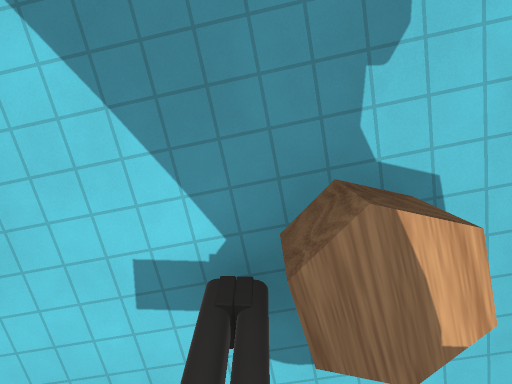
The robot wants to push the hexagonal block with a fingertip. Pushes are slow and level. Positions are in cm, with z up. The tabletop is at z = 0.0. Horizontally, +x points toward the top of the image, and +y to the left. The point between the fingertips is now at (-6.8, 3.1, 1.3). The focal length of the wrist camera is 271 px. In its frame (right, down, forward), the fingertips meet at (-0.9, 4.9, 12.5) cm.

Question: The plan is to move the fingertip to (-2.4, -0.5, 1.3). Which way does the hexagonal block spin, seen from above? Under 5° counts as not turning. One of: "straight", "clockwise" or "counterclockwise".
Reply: clockwise

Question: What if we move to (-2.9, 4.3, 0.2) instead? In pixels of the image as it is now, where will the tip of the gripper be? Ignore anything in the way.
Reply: (212, 209)
